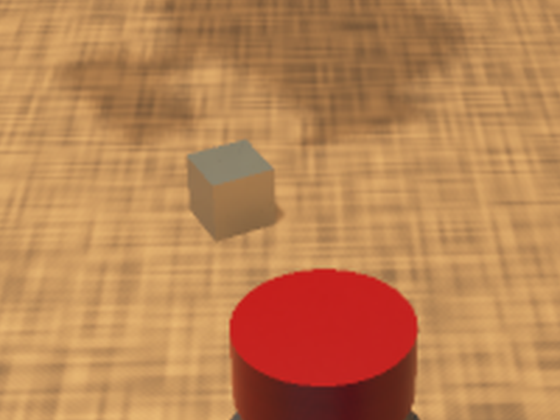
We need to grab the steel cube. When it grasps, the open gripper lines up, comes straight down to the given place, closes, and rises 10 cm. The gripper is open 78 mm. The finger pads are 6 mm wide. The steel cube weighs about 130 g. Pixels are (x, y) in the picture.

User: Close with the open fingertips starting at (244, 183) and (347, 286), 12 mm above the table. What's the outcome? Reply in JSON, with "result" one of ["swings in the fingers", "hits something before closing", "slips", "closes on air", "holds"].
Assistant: {"result": "hits something before closing"}
